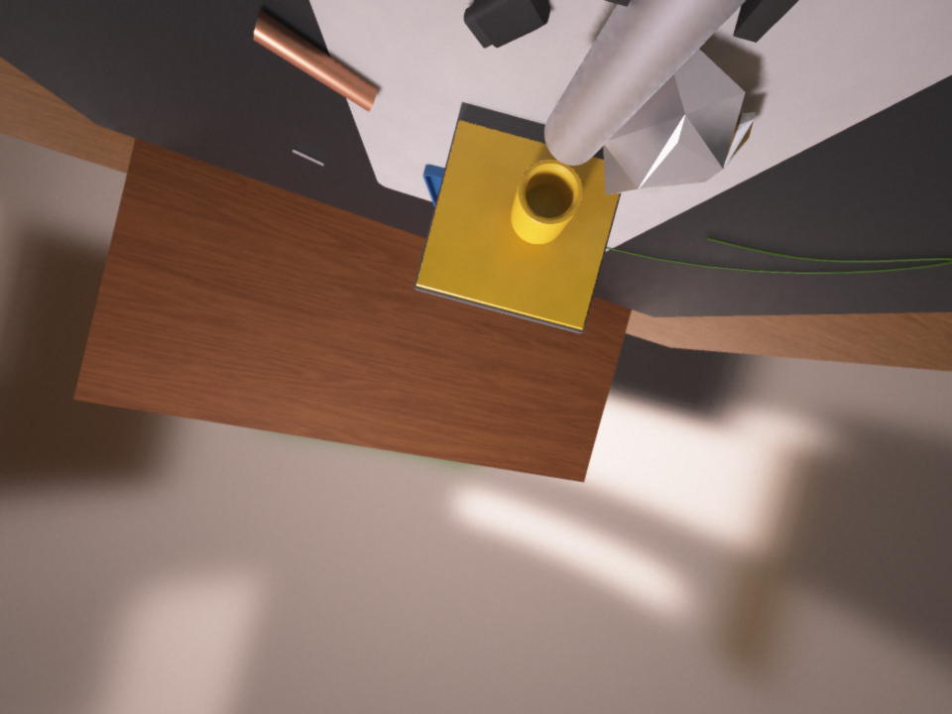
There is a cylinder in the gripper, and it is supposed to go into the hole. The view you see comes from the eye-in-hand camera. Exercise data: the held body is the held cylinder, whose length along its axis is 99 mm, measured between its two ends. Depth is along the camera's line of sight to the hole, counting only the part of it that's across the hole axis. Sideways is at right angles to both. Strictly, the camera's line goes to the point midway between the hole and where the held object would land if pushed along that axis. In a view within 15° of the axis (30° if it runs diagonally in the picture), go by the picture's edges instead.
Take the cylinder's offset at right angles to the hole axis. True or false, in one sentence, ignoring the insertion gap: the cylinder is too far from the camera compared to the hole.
True, it is too far from the camera.
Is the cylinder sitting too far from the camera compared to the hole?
Yes
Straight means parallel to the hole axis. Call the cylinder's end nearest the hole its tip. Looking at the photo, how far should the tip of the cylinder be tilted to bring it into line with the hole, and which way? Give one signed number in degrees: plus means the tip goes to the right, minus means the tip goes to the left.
9°
